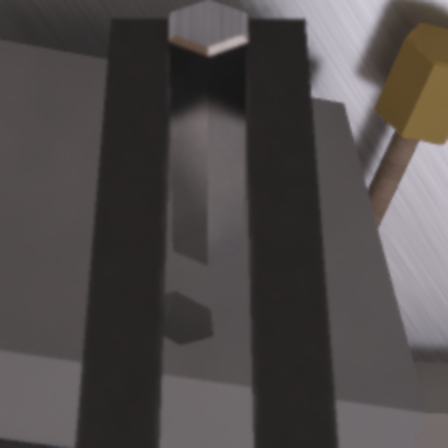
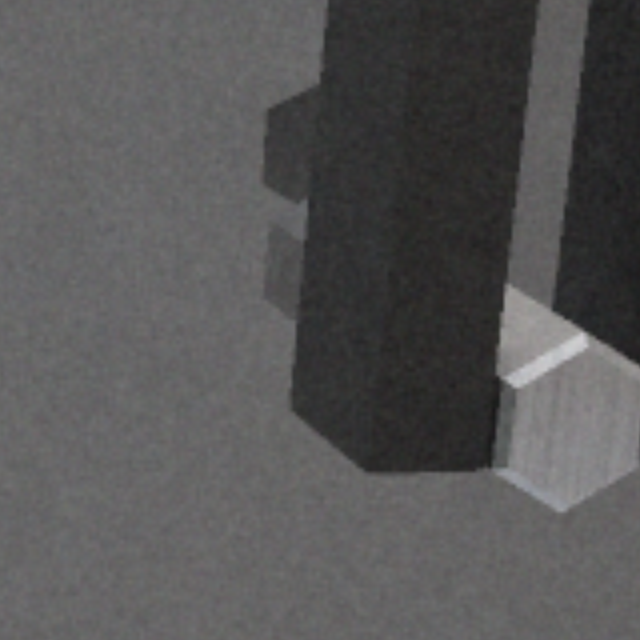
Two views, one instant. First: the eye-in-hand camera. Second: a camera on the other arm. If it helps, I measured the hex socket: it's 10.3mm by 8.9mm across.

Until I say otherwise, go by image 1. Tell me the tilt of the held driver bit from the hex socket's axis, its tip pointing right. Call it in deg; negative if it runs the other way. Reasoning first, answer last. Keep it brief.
Tip at (207, 240)
30 mm back along its center line: (208, 52)
If it were straight, that would be at (274, 37)
The difference has a component of 57.4 px left
At about 8.89 px/mm, that's 57.4 / 8.89 = 6.5 mm
Its tail end leans asin(6.5 / 30) = 13° that way, so its tip points right
=> 13
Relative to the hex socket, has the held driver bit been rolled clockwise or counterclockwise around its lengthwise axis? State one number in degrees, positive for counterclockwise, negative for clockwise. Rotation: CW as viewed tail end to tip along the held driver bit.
-3
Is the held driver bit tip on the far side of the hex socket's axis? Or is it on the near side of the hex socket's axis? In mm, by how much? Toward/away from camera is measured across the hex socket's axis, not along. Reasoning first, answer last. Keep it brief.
Image 1: tip at (207, 240), hex socket at (178, 317)
Image 2: tip at (327, 255), hex socket at (332, 148)
Let g be the gap along the axis, d the offset away from image 1's camera, and s the offset to the right in image 1
s ≈ 0.5 mm
In image 1 it looks 10.2 mm out along the axis: 0.77 g + 0.64 d = 10.2
In image 2 it looks -2.3 mm across the axis (right is positive): -0.59 d - 0.81 s = -2.3
Solving: g = 10.6 mm, d = 3.2 mm
=> 3.2 mm to the far side
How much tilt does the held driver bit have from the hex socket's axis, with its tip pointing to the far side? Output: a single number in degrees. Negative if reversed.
11
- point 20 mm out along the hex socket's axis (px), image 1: (218, 193)
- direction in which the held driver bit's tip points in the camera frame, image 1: [0.02, 0.75, 0.66]
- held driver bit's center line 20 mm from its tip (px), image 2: (462, 347)
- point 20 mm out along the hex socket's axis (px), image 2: (372, 270)
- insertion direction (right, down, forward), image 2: [-0.01, -0.44, 0.90]
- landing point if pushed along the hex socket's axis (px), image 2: (309, 192)
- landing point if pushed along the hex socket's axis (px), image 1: (186, 302)
